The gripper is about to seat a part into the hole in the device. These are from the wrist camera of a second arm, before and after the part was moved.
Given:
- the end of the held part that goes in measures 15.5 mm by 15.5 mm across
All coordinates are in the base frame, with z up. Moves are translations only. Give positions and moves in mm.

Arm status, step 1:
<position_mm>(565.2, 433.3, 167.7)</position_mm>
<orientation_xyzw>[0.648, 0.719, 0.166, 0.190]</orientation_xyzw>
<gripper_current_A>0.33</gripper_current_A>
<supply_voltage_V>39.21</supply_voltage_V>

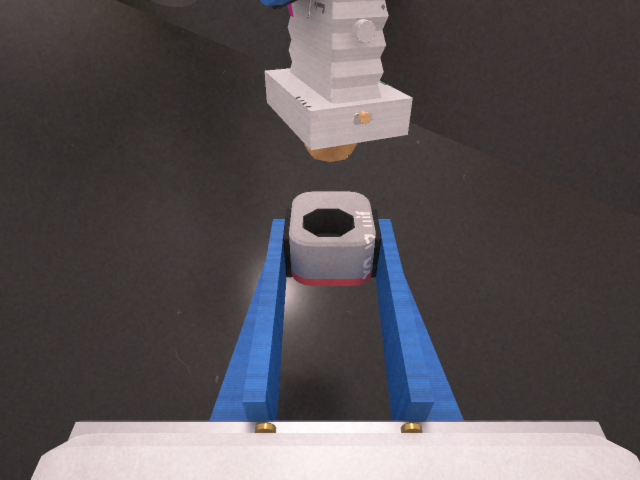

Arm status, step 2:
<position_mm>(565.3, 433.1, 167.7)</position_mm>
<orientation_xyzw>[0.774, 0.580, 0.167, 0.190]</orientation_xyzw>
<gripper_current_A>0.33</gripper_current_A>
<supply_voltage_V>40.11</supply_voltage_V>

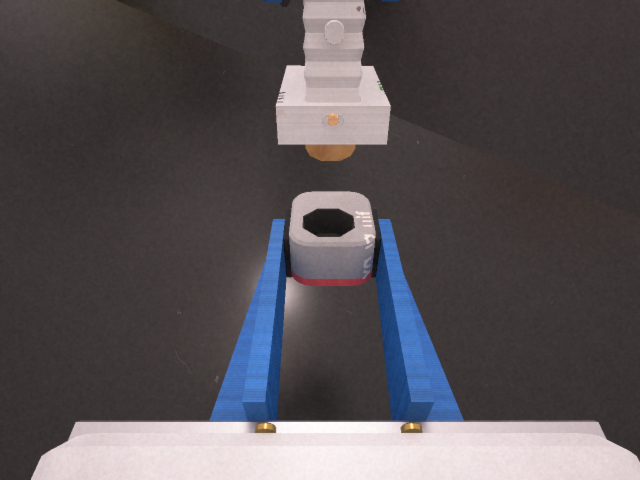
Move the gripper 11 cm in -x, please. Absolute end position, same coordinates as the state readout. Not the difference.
(455.3, 433.1, 167.7)

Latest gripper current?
0.33 A
